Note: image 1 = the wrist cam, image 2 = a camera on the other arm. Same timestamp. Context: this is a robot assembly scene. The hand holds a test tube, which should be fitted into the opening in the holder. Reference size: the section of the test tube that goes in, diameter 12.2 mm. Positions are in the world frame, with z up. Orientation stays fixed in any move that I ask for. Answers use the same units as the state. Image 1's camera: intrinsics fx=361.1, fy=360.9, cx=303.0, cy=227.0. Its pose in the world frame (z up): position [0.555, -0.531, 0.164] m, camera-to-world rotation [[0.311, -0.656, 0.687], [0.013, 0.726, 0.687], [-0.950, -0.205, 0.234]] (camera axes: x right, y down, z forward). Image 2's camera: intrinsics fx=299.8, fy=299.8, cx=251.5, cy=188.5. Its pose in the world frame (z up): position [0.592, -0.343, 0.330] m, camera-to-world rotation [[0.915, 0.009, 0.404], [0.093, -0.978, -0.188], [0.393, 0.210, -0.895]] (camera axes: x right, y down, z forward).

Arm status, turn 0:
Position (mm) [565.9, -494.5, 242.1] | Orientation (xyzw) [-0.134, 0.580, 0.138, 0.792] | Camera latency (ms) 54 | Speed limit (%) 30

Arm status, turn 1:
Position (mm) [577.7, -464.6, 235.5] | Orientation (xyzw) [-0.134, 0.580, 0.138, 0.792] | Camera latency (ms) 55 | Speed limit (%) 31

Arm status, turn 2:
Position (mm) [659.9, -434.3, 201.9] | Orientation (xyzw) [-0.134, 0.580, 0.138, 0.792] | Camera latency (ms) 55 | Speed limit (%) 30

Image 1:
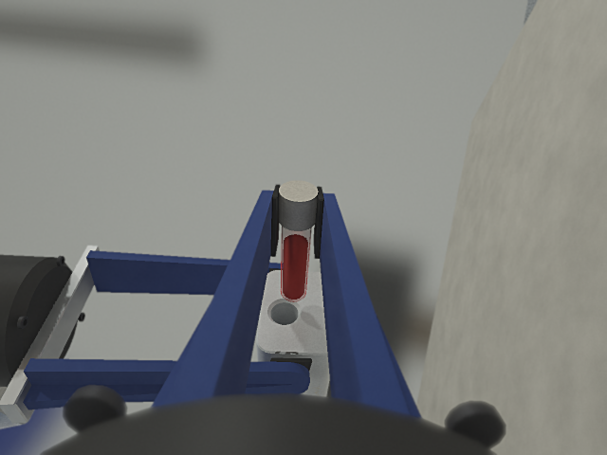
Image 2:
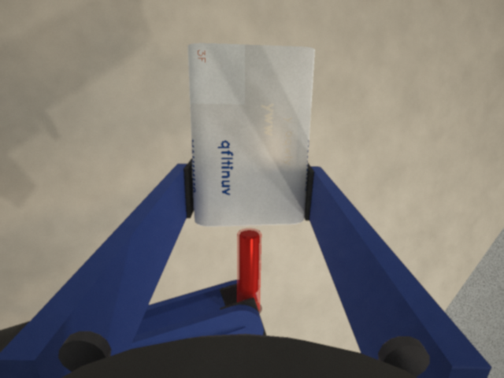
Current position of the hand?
[659.9, -434.3, 201.9]
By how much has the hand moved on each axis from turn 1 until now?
[82.2, 30.3, -33.6]
